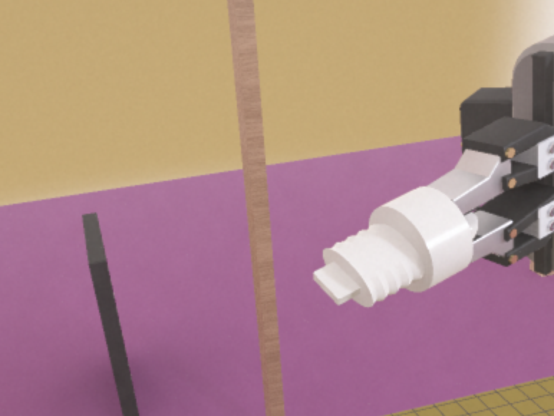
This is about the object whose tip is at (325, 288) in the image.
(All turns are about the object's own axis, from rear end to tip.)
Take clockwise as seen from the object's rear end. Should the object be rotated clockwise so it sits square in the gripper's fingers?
Yes
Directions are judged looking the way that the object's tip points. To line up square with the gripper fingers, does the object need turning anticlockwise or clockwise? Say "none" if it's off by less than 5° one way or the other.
Clockwise
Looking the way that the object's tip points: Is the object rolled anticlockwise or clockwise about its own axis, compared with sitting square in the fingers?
Anticlockwise
